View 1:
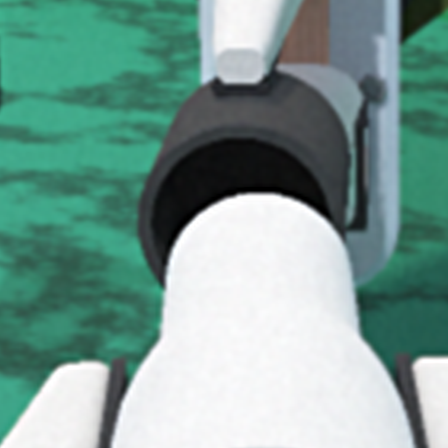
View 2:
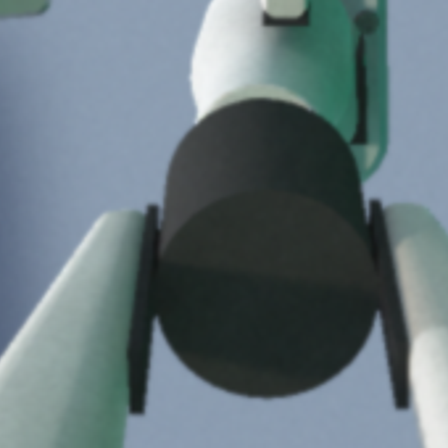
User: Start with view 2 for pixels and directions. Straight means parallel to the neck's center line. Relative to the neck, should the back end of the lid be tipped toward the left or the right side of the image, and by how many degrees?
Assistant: Toward the left side, 3 degrees
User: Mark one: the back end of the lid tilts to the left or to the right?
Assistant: right
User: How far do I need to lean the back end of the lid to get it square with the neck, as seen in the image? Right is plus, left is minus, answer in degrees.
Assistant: -3°
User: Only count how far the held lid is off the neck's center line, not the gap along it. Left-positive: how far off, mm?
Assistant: -0.7 mm
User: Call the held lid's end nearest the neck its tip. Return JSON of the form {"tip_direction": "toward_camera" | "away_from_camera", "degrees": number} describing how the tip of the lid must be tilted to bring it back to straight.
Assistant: {"tip_direction": "away_from_camera", "degrees": 4}
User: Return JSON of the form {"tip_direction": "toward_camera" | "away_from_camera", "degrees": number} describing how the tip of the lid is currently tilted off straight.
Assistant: {"tip_direction": "toward_camera", "degrees": 4}
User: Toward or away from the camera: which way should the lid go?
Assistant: Away from the camera
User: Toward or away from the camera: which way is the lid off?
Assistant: Toward the camera
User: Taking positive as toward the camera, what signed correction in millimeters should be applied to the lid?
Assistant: -1.9 mm
